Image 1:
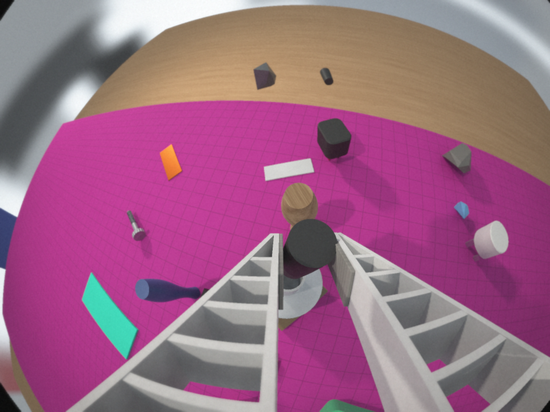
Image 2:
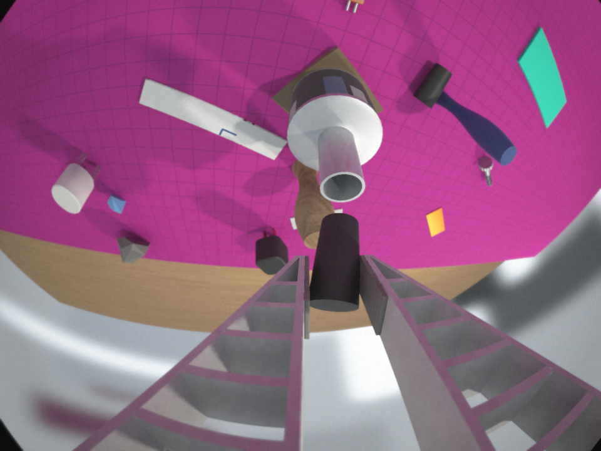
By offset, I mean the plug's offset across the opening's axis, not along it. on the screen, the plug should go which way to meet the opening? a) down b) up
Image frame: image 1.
a
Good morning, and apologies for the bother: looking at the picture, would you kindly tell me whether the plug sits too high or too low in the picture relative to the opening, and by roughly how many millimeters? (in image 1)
Too high, by 2 mm
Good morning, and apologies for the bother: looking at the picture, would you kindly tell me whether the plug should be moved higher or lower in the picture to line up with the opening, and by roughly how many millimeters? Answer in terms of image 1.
Lower, by 2 mm
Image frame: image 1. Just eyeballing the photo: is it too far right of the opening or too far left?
It's too far right.
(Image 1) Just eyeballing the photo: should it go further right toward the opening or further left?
It should go further left.
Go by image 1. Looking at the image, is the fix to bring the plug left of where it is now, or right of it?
The fix is to bring it left.
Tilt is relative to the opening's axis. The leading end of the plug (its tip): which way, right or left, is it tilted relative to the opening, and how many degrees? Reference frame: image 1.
Left, 8°
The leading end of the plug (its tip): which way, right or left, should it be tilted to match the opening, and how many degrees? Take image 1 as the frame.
Right, 8°
